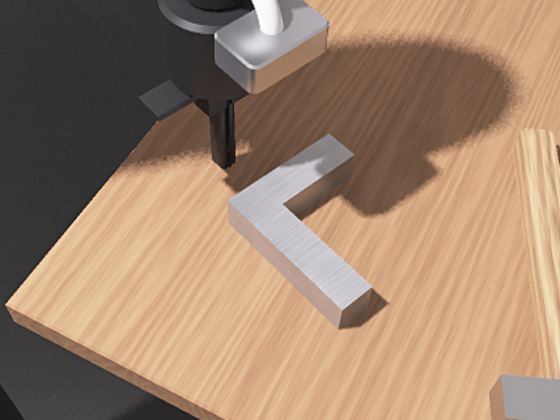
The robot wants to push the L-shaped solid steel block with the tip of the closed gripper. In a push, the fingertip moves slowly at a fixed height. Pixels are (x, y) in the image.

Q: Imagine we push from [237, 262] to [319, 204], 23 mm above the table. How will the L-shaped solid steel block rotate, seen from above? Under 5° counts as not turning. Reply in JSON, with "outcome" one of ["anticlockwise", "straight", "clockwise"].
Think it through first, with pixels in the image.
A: In the image, it goes mostly right.
The center of mass is at [299, 223]. Projected to the push's height, it's at [300, 217].
The push's line passes through the center of mass.
Pushing right, through the center of mass, slides it with almost no turn.
Answer: {"outcome": "straight"}
